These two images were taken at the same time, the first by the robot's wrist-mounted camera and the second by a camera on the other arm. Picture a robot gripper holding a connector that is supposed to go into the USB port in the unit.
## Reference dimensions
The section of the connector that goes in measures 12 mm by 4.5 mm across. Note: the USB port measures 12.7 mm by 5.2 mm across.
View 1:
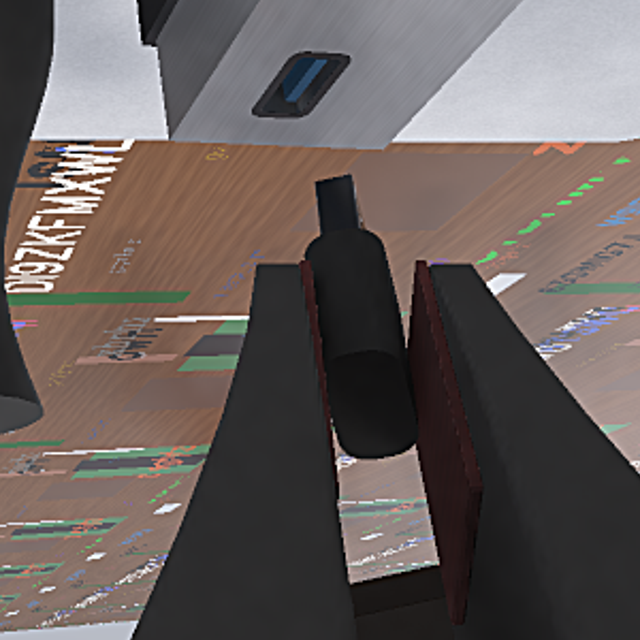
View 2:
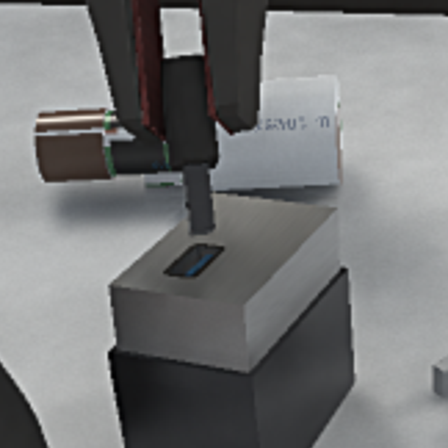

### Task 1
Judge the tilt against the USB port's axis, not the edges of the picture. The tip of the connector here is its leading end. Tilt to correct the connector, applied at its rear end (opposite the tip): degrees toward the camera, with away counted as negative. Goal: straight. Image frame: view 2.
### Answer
28°
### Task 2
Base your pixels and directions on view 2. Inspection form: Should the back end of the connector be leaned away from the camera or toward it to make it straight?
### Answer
The back end should be leaned 28° toward the camera.
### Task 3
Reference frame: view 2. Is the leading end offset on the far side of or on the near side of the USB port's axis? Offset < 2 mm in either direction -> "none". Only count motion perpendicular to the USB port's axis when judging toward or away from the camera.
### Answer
Near side
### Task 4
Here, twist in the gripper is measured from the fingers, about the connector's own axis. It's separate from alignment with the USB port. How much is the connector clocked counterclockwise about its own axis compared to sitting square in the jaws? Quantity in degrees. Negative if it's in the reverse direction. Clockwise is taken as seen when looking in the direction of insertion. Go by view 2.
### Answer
+15
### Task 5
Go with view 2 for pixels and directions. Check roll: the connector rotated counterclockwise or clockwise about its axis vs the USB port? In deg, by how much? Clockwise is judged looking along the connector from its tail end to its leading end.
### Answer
Counterclockwise, 32°
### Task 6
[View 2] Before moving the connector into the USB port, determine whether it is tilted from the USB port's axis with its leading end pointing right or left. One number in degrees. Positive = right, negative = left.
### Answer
+1
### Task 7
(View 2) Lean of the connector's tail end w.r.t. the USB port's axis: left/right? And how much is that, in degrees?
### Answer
Left, 1°
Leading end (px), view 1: [342, 215]
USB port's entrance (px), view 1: [300, 86]
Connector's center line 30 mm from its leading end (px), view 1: [369, 402]
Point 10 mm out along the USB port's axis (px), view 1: [314, 164]
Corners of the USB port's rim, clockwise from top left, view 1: [300, 56], [342, 59], [299, 113], [259, 111]
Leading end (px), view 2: [202, 232]
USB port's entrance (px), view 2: [194, 260]
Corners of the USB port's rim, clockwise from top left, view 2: [168, 272], [197, 245], [220, 248], [191, 276]
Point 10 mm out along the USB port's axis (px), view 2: [190, 213]
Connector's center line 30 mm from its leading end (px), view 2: [183, 67]
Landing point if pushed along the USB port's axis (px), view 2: [207, 288]
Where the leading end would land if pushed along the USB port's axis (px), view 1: [326, 130]
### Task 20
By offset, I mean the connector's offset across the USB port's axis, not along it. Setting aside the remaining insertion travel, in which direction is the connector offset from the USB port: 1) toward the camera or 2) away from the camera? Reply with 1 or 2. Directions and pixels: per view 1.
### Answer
2
